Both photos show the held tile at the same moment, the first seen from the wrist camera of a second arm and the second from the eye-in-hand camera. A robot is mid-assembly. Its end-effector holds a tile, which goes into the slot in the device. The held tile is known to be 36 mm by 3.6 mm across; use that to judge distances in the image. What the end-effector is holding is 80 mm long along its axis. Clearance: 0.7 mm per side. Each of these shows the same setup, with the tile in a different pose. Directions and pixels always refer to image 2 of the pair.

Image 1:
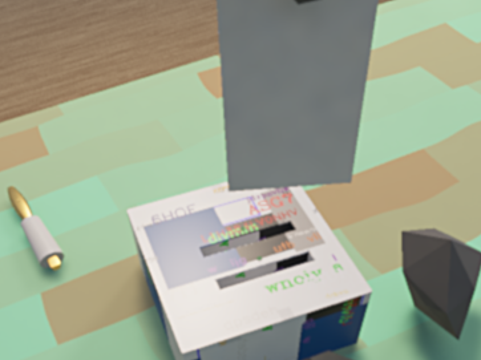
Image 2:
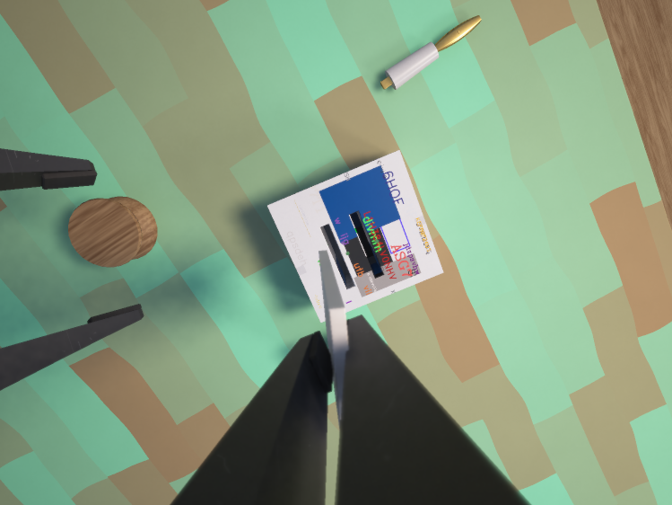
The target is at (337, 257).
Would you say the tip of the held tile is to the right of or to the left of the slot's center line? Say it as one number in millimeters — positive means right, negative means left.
-6.0
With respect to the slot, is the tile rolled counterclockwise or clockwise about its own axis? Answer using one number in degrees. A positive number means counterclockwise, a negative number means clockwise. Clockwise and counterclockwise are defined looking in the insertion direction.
-18
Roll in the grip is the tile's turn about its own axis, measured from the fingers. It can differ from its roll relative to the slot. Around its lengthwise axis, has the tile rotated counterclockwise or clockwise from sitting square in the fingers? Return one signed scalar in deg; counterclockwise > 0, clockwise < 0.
-18

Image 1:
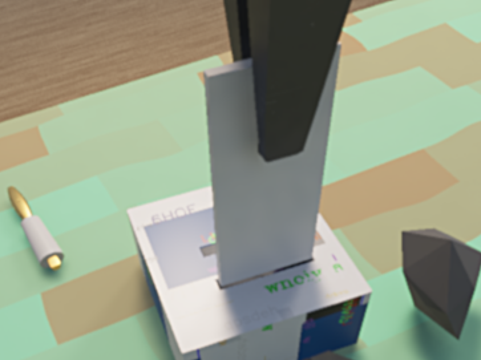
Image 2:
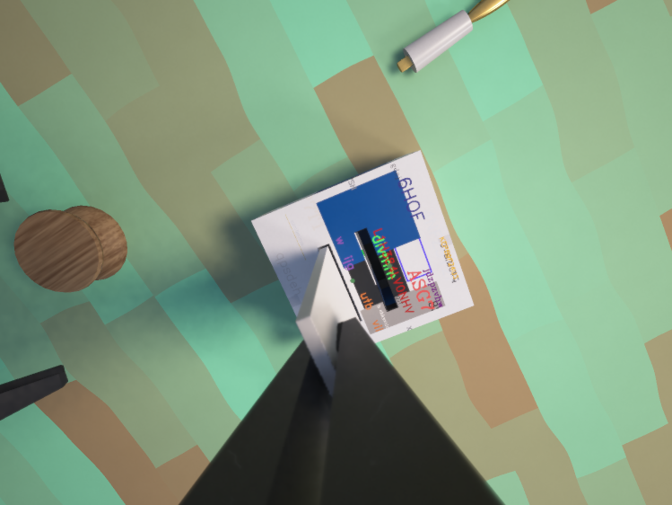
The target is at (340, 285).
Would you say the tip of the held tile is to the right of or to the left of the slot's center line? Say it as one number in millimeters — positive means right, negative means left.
0.0
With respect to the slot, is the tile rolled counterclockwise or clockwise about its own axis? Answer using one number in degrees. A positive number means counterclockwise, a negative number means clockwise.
0
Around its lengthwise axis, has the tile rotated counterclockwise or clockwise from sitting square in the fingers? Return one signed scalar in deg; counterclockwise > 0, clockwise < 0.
0
